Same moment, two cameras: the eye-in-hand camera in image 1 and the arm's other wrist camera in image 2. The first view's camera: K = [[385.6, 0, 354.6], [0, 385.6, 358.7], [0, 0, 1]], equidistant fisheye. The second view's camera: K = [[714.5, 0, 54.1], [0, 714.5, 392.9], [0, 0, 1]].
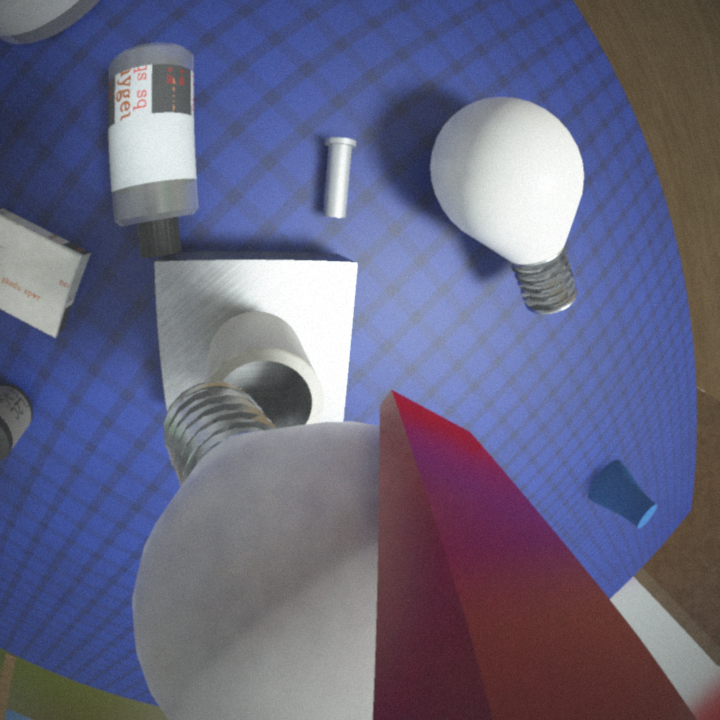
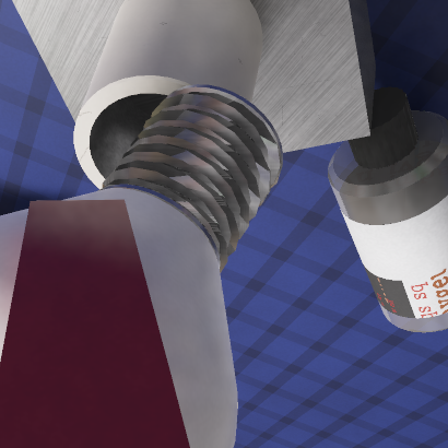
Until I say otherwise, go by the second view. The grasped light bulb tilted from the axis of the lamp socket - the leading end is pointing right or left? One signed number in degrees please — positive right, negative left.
16
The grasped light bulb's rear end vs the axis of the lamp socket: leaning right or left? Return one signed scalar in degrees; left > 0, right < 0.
16
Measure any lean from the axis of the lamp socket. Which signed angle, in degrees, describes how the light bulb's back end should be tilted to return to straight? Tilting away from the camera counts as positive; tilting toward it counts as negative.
-9°
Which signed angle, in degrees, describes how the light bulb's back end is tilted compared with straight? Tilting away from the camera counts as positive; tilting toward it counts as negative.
+9°
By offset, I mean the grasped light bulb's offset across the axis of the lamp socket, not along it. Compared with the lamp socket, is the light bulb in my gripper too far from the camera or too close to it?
It's too close to the camera.
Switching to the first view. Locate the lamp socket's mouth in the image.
[263, 406]
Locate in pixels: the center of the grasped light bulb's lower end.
[209, 424]
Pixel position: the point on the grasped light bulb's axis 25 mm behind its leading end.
[245, 483]
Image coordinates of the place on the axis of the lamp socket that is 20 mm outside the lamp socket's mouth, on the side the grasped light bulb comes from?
[271, 450]
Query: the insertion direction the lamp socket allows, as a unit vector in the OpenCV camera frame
[-0.29, -0.38, 0.88]
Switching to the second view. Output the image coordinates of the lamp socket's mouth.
[154, 152]
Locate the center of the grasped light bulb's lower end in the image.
[219, 140]
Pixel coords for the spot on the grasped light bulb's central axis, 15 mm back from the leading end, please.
[180, 199]
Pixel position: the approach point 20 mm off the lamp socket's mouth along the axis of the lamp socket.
[132, 225]
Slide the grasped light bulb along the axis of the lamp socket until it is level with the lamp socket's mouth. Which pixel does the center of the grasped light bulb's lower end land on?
[222, 126]
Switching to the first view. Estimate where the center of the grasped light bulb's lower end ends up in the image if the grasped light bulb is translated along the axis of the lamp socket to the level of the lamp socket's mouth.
[210, 416]
